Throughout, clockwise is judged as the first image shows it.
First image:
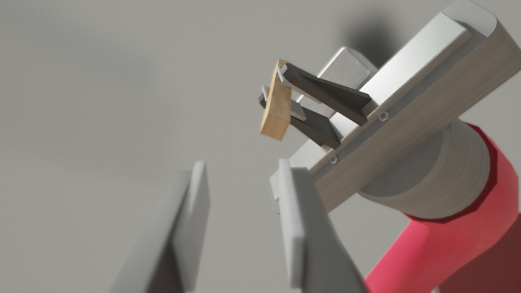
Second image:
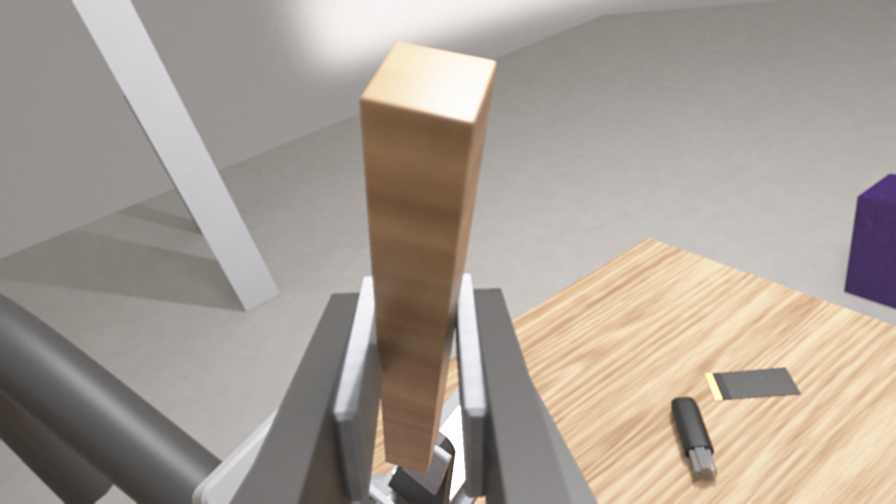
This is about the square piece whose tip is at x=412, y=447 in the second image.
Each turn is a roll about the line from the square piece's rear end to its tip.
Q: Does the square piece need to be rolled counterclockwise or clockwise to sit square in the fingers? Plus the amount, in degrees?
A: 16.5° clockwise
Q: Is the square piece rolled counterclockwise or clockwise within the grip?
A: counterclockwise
